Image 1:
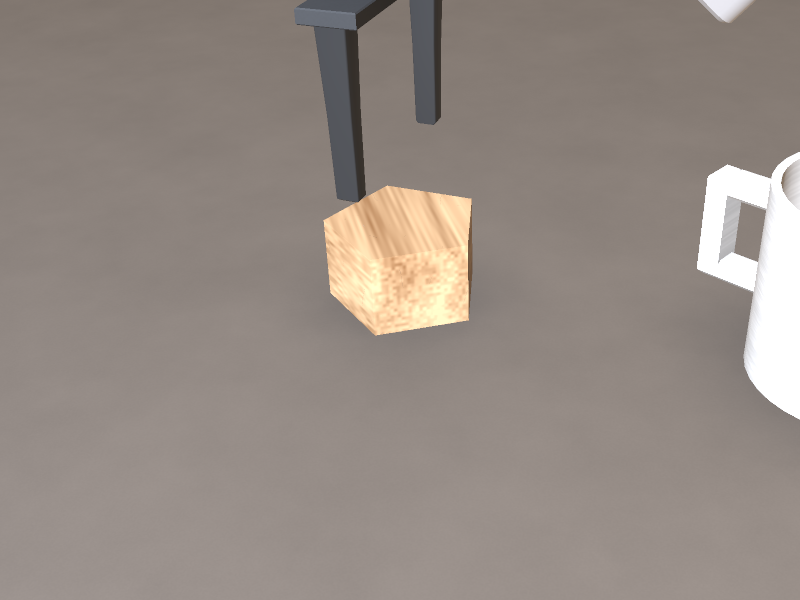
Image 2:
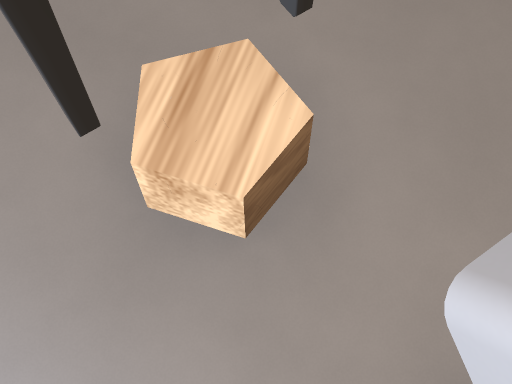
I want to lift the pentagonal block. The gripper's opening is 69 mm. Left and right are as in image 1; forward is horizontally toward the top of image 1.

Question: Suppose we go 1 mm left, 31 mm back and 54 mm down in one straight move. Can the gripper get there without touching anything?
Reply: No.
